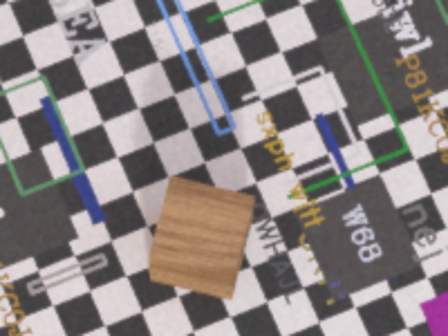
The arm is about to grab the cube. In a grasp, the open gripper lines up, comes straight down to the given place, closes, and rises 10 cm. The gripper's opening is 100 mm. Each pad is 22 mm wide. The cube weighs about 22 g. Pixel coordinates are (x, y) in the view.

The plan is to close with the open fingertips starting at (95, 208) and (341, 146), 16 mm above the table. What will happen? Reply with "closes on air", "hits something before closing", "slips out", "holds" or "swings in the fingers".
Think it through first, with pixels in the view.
Way in: clear.
The fingers overlap it by 17 mm from their tips.
They meet a corner or a slope.
That's too steep for friction to hold.
Answer: slips out
